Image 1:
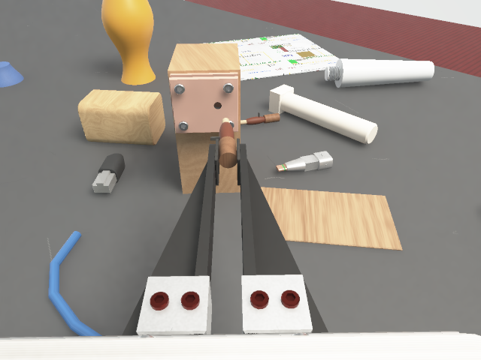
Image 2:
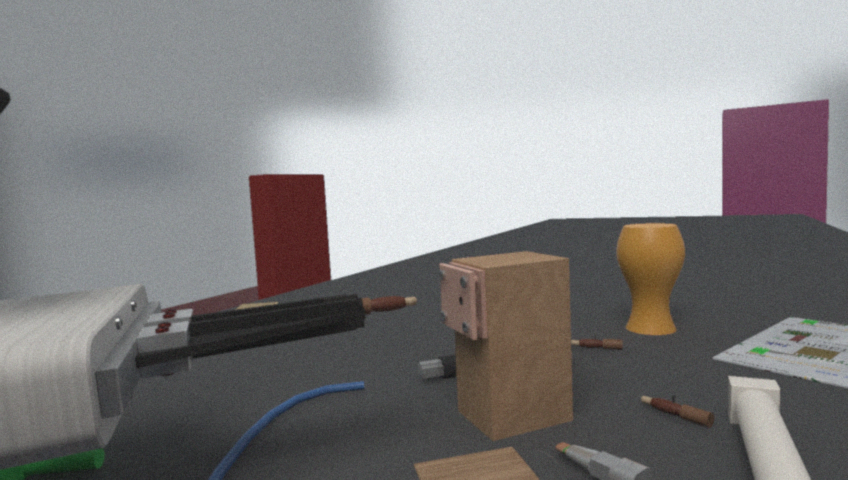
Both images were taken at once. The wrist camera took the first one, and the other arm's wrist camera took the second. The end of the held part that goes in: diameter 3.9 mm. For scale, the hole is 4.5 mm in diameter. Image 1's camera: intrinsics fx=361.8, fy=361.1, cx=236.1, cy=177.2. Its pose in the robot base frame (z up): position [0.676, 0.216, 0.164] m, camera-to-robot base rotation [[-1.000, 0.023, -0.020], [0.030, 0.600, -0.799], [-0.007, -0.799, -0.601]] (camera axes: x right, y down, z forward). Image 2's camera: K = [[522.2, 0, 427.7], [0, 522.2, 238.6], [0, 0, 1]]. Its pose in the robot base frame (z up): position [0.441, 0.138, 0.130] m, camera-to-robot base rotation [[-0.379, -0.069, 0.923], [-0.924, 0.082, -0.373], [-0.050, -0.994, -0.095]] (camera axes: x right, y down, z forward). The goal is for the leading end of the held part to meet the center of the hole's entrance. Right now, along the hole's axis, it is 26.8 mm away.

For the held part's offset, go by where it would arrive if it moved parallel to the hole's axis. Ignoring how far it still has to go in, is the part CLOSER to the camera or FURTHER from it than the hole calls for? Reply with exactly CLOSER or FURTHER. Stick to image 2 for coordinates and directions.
CLOSER

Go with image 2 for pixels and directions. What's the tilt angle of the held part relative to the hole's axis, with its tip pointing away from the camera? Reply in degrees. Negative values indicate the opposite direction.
2
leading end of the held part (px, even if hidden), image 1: (225, 120)
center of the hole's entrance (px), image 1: (217, 105)
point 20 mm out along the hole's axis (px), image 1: (217, 122)
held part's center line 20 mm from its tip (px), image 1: (226, 140)
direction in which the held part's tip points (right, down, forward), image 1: [-0.05, -0.57, 0.82]
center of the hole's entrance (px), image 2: (460, 300)
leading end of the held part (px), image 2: (415, 300)
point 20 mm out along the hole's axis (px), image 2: (425, 305)
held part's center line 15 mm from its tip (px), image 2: (386, 304)
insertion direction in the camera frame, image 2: [0.92, -0.08, 0.37]
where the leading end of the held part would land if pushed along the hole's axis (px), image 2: (464, 294)
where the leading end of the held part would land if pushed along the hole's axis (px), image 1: (225, 98)
